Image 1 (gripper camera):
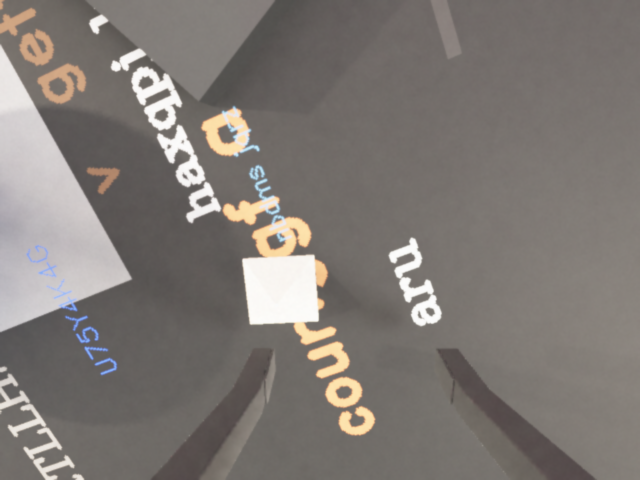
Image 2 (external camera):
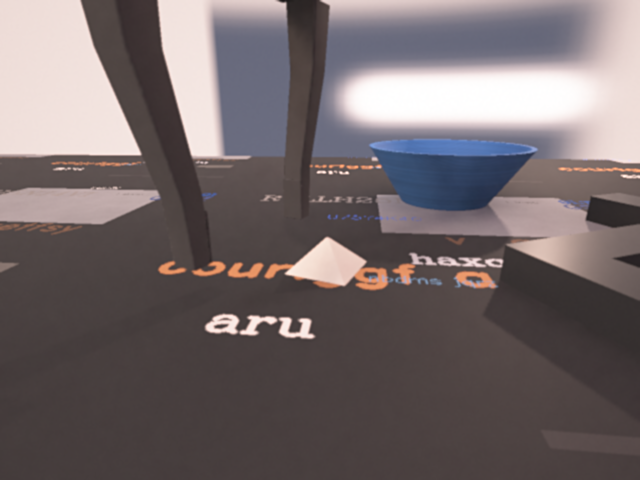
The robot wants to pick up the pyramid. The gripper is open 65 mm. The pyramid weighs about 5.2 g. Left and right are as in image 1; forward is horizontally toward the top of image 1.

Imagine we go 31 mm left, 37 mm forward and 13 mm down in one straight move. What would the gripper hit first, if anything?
Nothing
